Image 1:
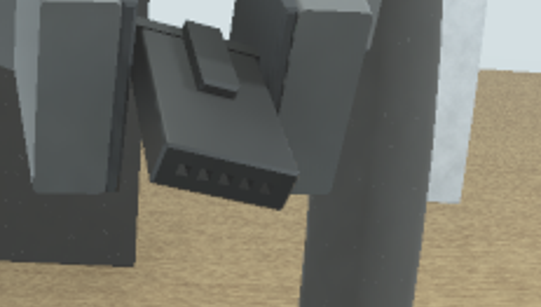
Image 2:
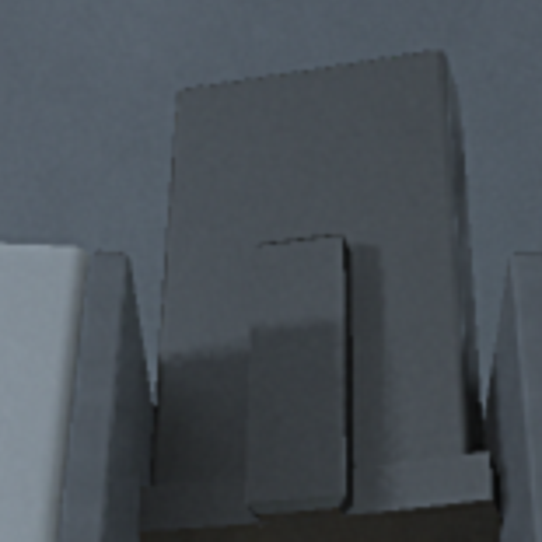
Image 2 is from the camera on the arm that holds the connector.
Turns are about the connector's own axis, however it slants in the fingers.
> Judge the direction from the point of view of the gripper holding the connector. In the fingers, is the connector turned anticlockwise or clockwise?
Anticlockwise
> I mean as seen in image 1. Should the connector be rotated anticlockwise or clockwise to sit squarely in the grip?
Anticlockwise
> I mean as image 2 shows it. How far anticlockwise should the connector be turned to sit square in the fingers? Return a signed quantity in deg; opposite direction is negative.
-14
